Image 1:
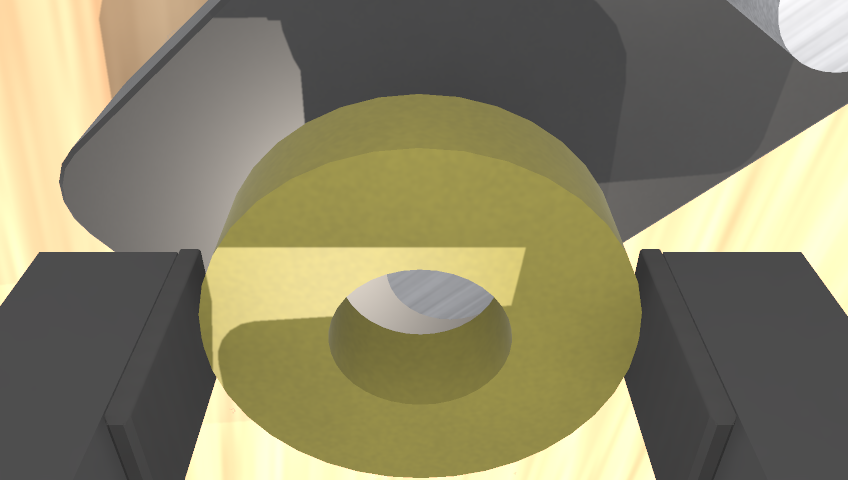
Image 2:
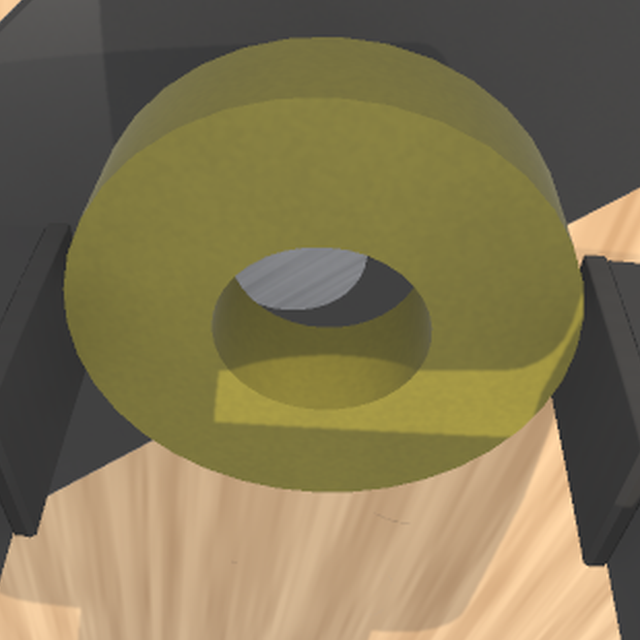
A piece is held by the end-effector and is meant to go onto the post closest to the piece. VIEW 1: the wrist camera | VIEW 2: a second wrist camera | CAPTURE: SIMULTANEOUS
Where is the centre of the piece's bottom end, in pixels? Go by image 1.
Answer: (420, 274)

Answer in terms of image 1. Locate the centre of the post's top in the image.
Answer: (451, 269)

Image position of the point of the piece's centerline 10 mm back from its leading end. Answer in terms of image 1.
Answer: (420, 336)

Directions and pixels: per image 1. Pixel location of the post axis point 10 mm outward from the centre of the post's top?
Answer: (456, 330)

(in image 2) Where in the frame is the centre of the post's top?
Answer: (288, 251)

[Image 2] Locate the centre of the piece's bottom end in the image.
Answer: (326, 254)

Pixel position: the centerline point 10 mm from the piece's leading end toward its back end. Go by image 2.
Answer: (321, 328)

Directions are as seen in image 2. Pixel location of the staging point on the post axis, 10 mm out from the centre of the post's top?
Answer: (278, 325)

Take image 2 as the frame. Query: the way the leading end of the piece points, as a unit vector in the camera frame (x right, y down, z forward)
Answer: [0.00, -0.70, 0.72]

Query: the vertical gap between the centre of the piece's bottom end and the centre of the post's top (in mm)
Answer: 0.5 mm

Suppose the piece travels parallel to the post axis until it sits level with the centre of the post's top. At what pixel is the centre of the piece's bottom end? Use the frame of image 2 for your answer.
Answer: (326, 251)

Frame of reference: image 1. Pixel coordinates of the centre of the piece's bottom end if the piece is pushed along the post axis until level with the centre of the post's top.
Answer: (420, 271)
